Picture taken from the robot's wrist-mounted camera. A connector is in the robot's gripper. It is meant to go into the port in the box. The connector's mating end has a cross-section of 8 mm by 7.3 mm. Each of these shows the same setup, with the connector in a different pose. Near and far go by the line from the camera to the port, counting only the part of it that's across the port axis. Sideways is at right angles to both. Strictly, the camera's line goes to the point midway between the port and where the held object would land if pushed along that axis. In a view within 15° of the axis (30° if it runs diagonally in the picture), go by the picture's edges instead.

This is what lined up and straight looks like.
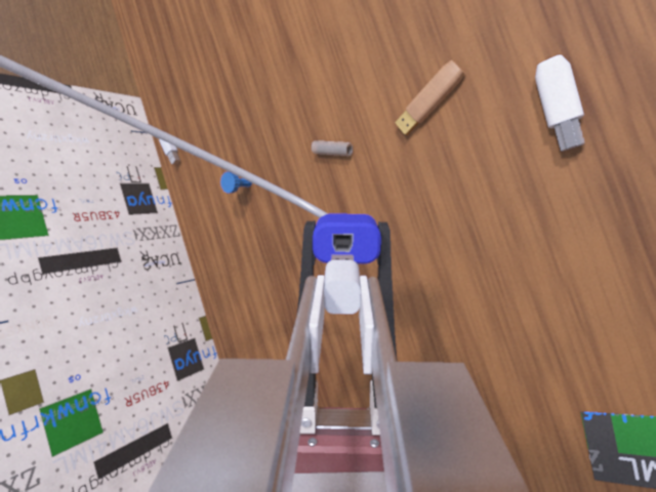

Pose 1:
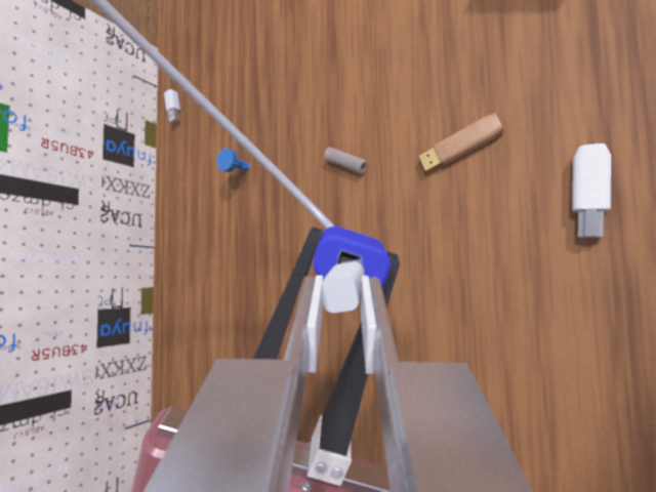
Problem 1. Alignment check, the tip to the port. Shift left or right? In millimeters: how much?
1.9 mm left

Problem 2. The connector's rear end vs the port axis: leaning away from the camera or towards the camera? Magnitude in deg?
4 degrees towards

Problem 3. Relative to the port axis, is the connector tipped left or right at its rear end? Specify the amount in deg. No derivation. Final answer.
10 degrees left

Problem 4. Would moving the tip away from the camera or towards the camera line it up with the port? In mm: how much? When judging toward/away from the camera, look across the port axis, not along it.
0.8 mm towards

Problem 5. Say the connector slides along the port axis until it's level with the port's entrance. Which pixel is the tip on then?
(353,263)

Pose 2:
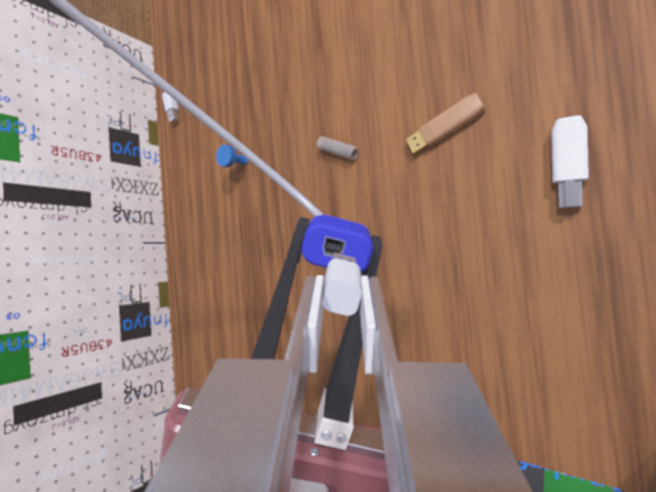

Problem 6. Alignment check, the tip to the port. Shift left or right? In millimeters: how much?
3.9 mm left

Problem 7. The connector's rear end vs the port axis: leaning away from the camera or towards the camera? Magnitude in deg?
0 degrees

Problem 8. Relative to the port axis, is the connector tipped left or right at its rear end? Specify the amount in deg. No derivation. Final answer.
0 degrees

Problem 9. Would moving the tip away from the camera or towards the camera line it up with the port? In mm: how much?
1.0 mm away

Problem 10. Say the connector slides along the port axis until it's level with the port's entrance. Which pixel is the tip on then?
(342,245)

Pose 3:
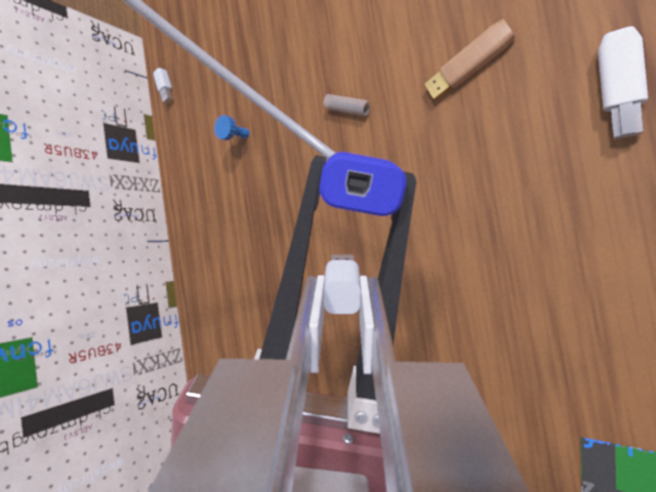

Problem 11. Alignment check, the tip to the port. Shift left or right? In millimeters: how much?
5.4 mm right

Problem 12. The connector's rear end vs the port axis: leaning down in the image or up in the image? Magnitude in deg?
0 degrees

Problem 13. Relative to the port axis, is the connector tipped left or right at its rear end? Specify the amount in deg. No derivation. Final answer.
0 degrees

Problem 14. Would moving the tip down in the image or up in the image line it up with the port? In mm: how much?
29.9 mm up

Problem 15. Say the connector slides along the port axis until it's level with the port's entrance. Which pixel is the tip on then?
(342,263)

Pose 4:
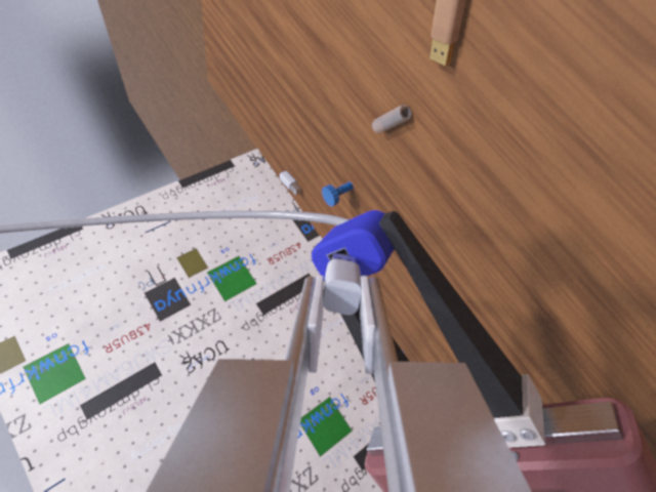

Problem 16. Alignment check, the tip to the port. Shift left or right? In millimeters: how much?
1.3 mm left

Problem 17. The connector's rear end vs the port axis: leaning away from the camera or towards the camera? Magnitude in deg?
21 degrees towards

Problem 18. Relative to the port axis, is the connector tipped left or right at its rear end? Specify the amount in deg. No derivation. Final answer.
11 degrees right

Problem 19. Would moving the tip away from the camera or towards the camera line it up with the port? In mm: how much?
1.5 mm away

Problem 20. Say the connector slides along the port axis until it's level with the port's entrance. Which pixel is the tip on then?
(345,259)

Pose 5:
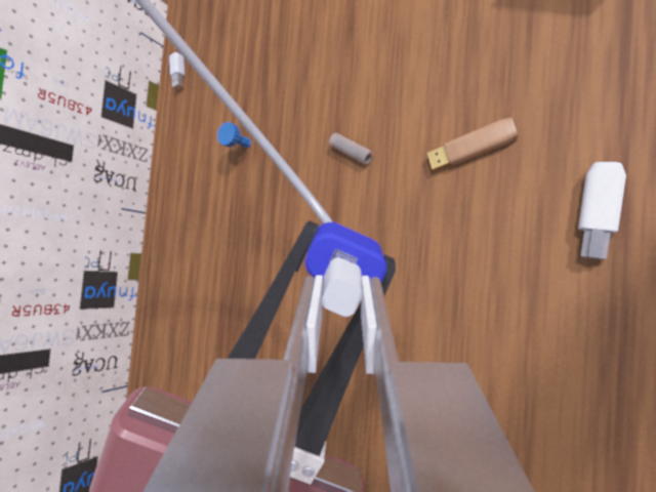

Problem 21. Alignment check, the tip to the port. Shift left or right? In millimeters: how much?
0.1 mm left

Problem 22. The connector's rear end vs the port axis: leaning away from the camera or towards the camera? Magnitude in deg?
0 degrees

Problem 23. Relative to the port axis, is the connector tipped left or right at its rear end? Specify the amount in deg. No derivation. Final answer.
0 degrees

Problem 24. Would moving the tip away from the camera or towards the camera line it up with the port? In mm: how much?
0.1 mm towards

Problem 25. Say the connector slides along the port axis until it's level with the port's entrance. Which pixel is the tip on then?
(342,263)

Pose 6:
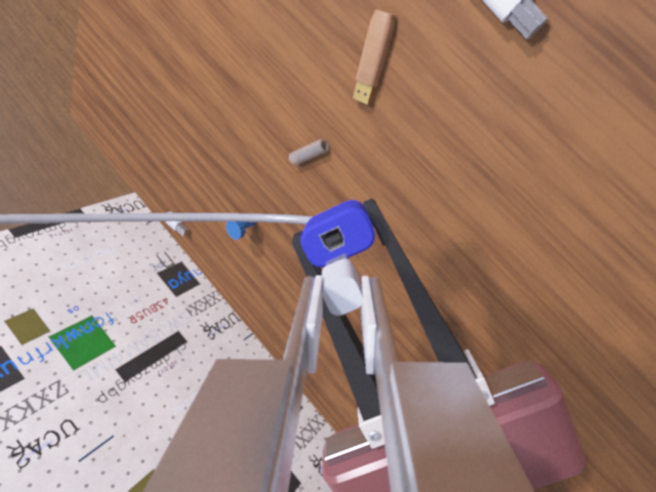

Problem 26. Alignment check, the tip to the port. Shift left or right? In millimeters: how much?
3.2 mm left

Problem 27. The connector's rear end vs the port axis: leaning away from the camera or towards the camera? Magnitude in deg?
2 degrees towards

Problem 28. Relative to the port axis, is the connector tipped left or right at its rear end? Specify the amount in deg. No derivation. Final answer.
2 degrees right

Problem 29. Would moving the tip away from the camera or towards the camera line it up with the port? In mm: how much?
5.6 mm towards

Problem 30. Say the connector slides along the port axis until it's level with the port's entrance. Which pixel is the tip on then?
(340,253)
